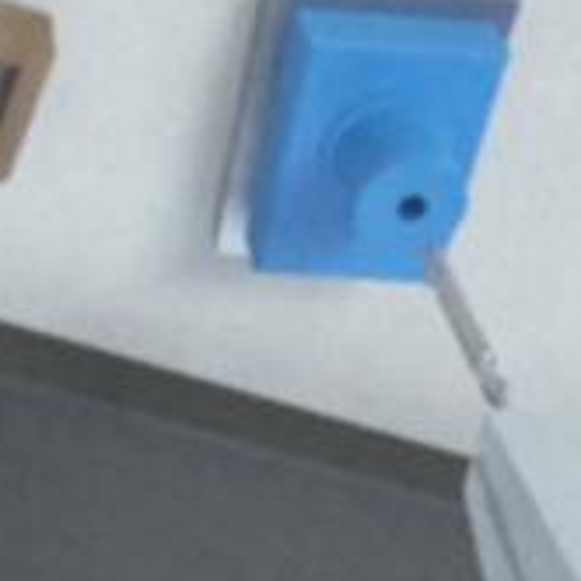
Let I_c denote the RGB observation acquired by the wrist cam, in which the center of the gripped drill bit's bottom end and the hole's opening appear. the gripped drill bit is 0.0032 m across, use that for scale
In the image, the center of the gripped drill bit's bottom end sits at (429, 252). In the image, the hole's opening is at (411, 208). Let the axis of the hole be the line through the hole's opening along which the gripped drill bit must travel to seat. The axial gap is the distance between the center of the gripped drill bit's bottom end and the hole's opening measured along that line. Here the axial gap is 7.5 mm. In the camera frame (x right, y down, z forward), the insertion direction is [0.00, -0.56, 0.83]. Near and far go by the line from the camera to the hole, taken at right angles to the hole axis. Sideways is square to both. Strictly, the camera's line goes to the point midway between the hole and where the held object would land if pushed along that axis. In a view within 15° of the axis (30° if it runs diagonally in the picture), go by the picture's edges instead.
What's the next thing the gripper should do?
Shift the gripped drill bit 2.5 mm nearer to the camera. Then guide it straight in.

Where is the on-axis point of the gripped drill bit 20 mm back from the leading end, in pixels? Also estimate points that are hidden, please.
(471, 338)

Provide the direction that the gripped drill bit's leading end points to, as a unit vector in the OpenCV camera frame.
[0.00, -0.55, 0.84]

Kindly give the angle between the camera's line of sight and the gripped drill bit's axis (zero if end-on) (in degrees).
37

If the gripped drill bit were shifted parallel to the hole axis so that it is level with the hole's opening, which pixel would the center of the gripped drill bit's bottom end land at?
(415, 222)

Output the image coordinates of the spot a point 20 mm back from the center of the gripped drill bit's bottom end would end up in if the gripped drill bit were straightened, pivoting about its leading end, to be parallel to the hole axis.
(470, 340)

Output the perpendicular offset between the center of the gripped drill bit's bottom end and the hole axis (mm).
2.5
